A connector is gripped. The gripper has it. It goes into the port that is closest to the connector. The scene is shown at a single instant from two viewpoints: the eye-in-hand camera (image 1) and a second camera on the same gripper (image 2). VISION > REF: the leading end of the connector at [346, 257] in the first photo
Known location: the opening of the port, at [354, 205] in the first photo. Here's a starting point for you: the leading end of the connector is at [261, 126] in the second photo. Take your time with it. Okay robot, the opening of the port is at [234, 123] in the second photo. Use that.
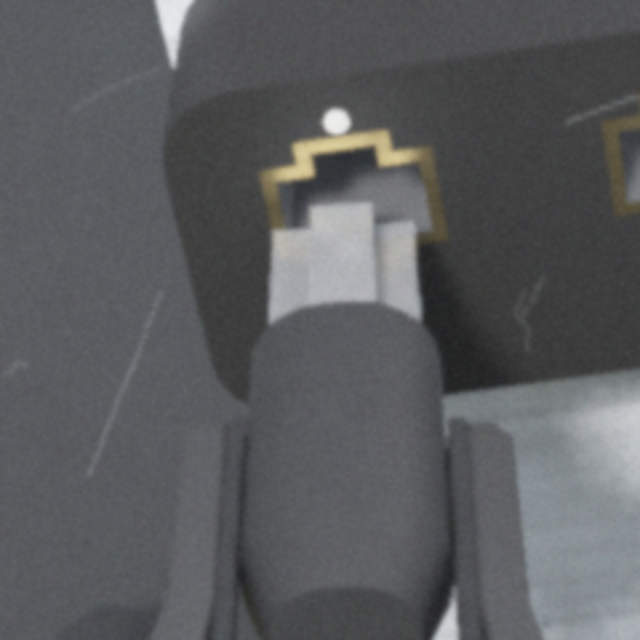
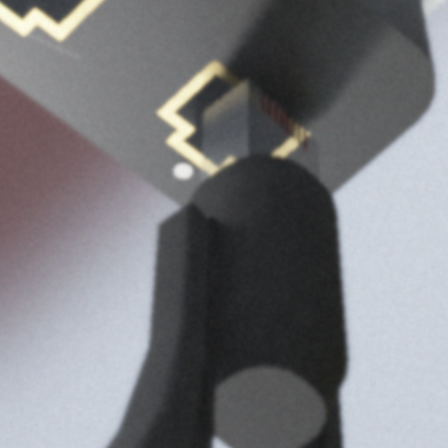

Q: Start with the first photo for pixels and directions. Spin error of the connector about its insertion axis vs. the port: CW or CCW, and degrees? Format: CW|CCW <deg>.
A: CW 5

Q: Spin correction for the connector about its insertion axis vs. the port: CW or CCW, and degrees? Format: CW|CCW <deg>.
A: CCW 5

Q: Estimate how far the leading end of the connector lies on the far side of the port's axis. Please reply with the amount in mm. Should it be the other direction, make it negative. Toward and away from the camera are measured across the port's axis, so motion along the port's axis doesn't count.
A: 3.3

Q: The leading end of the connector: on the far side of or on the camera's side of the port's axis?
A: far side

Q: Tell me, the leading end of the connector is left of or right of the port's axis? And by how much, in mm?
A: 0.7 mm left
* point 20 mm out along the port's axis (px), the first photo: [355, 358]
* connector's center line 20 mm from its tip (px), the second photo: [262, 244]
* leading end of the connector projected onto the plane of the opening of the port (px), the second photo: [261, 112]
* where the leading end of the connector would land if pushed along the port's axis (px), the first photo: [346, 238]
